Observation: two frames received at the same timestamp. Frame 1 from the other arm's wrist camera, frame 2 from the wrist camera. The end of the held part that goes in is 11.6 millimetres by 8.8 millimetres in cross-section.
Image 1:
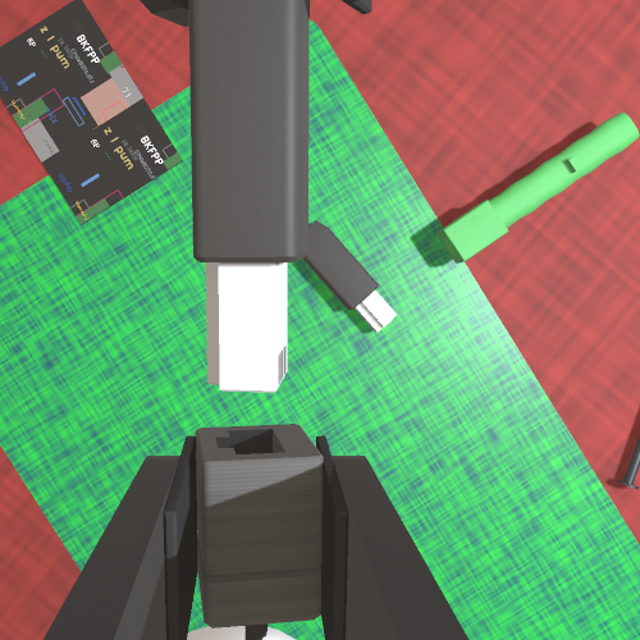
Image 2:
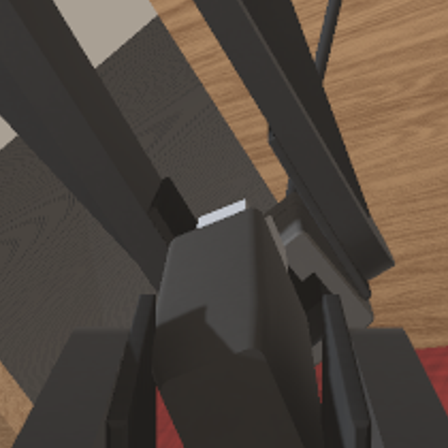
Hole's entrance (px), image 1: (255, 441)
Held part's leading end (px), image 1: (255, 381)
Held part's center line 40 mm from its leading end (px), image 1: (253, 41)
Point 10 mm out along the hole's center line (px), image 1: (254, 374)
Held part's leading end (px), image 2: (239, 247)
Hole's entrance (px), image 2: (294, 310)
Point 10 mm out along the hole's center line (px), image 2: (297, 335)
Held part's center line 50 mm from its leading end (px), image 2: (237, 408)
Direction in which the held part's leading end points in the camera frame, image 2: [-0.03, -0.17, 0.99]
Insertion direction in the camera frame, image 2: [-0.03, -0.17, 0.99]
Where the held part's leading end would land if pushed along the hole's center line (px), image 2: (239, 223)
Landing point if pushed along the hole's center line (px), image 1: (256, 476)
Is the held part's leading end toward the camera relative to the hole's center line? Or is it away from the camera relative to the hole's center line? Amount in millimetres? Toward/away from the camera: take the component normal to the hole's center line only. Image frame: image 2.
Toward, 13.4 mm
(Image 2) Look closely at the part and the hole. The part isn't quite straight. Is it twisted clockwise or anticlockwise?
clockwise
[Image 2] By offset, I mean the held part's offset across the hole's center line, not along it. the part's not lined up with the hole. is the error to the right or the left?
to the left
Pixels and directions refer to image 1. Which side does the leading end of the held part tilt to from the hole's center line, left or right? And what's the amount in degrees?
0.0°
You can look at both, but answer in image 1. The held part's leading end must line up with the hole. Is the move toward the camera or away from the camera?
Away
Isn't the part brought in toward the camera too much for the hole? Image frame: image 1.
Yes
